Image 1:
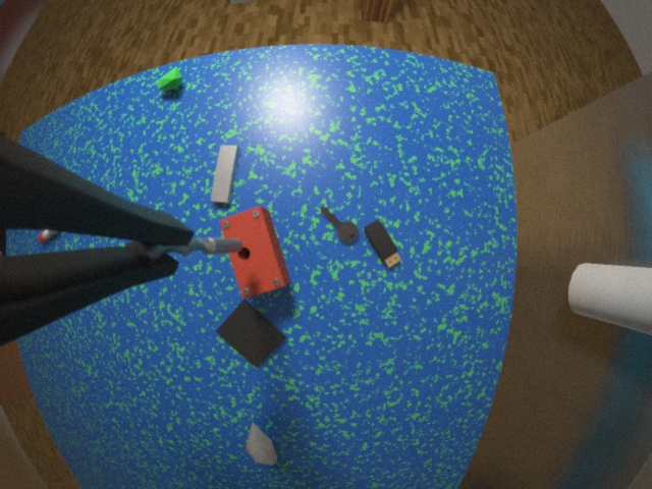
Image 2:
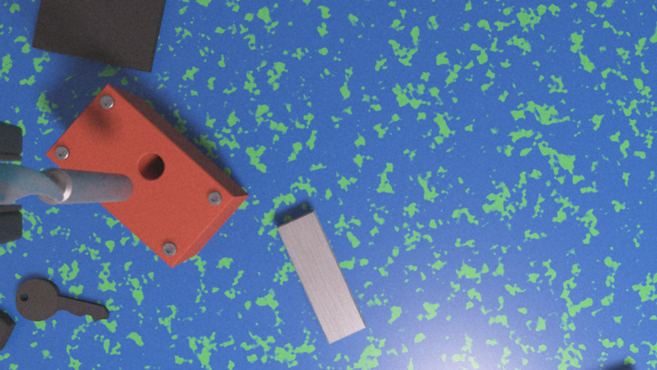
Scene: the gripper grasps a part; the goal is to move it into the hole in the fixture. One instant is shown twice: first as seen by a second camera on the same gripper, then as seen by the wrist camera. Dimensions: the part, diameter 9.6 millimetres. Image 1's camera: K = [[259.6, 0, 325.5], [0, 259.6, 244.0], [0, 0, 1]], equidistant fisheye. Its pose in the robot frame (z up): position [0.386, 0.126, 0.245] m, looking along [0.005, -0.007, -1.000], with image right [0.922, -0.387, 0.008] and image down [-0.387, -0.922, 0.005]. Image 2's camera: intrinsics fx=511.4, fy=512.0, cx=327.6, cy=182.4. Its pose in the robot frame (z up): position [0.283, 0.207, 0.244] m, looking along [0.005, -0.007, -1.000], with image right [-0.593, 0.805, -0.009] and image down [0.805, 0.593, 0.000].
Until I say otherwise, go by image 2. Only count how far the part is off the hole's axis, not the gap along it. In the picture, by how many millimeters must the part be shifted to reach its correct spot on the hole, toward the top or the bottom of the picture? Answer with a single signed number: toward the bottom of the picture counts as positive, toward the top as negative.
-8.4 mm
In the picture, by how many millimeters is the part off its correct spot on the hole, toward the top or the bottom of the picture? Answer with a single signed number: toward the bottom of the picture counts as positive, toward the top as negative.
+8.4 mm
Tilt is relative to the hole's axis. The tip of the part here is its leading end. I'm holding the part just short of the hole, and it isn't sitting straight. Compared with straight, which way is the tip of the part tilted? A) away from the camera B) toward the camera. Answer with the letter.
A
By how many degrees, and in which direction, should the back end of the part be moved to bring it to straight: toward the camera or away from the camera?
2°, away from the camera
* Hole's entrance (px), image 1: (243,253)
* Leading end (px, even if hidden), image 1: (237,245)
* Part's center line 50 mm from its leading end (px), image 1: (204,246)
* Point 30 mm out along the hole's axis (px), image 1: (231,255)
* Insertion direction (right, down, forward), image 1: [-0.01, 0.00, 1.00]
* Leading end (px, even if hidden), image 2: (120,187)
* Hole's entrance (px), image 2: (150,166)
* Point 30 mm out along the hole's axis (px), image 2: (119,163)
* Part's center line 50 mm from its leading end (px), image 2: (43,185)
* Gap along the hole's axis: 29.3 mm
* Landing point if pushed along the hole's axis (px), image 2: (150,187)
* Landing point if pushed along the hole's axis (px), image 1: (248,245)
